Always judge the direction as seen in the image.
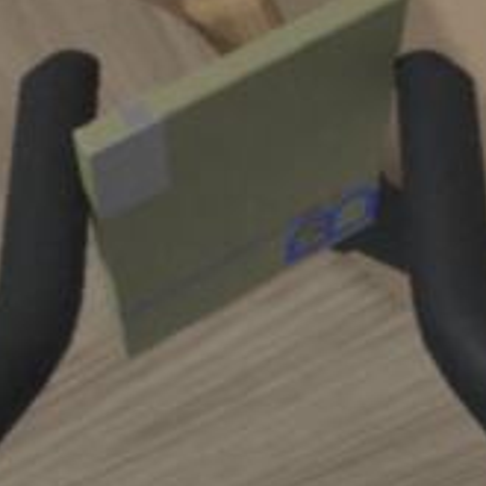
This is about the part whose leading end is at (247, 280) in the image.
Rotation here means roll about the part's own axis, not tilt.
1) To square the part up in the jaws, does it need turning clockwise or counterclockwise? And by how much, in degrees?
32° clockwise
